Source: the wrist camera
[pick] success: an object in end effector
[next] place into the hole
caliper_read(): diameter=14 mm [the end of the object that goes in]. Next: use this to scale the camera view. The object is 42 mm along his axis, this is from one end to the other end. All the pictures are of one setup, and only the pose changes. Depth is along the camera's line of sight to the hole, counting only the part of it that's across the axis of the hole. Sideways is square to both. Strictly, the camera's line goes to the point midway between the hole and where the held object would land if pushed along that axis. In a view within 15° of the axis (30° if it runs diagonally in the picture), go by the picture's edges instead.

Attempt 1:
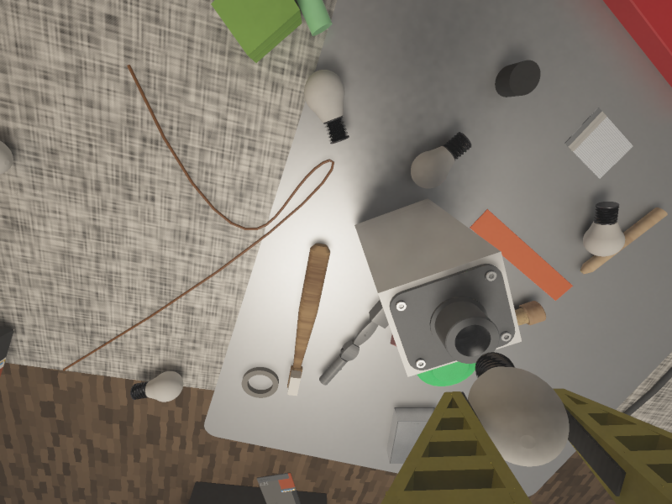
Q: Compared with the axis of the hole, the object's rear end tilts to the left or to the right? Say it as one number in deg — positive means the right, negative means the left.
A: -6
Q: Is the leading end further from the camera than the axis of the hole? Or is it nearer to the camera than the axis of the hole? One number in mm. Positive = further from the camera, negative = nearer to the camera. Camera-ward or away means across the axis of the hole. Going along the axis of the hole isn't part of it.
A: 2.0
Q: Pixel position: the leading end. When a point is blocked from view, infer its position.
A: (494, 368)

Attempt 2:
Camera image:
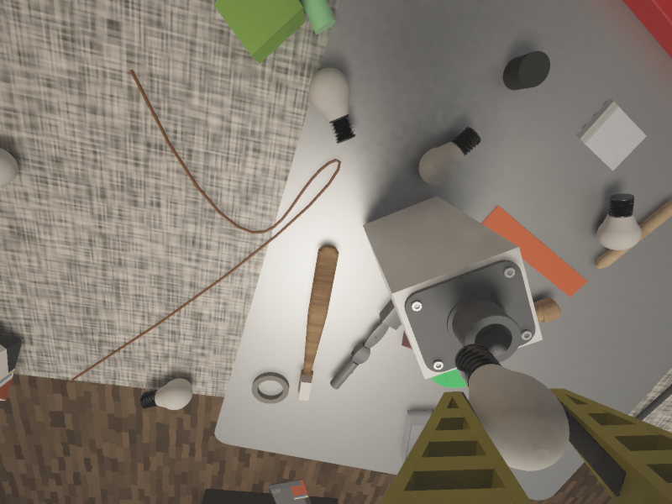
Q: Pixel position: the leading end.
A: (472, 359)

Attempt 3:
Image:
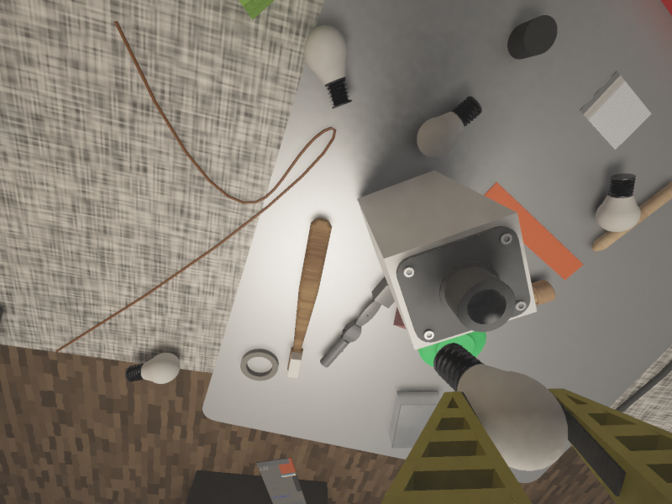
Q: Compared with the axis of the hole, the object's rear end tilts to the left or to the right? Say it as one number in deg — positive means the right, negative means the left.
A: 14
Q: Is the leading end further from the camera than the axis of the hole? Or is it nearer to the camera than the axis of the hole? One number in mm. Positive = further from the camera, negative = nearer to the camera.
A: 0.8
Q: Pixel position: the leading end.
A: (448, 358)

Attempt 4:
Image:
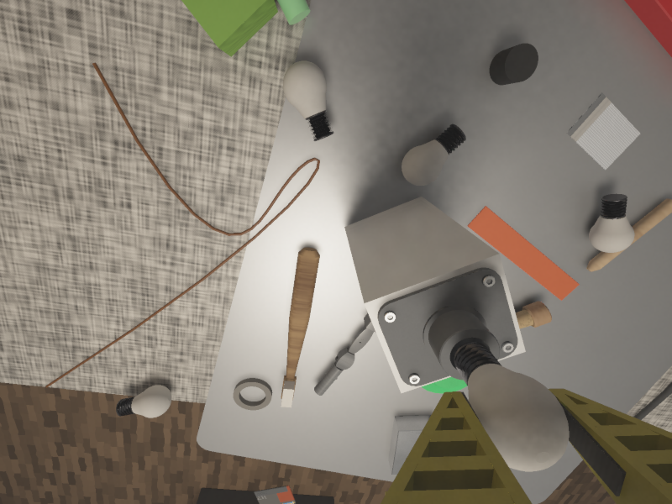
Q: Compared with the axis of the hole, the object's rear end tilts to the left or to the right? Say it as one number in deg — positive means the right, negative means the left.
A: 0
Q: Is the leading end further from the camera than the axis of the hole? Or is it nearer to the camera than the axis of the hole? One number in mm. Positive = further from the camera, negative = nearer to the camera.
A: 0.0
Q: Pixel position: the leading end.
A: (470, 356)

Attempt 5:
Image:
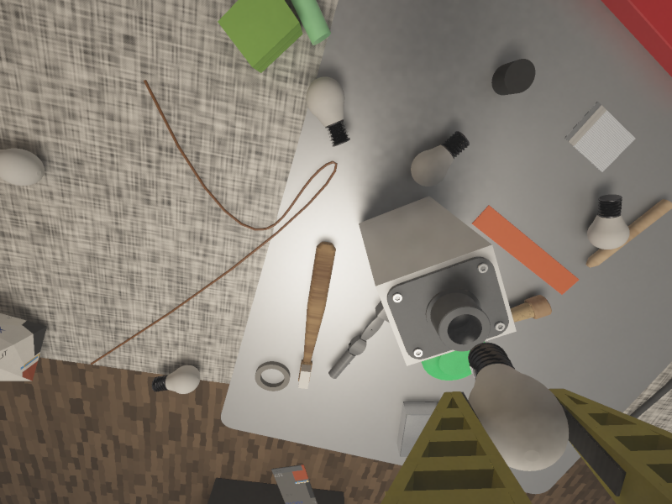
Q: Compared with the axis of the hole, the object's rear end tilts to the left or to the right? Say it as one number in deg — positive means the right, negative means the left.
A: -7
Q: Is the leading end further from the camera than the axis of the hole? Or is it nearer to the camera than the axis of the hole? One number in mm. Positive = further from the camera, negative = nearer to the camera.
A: -1.7
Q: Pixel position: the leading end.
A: (486, 357)
